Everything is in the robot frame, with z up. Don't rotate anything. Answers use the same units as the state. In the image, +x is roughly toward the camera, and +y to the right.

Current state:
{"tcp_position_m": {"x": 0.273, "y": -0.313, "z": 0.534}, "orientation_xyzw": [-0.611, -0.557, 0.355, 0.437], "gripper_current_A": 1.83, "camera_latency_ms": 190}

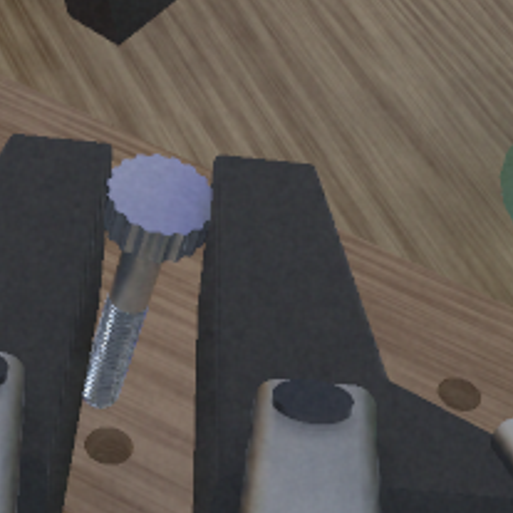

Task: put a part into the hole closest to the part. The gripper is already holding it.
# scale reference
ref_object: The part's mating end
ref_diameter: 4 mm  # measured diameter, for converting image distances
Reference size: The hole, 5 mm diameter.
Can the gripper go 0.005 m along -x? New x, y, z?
{"x": 0.268, "y": -0.313, "z": 0.534}
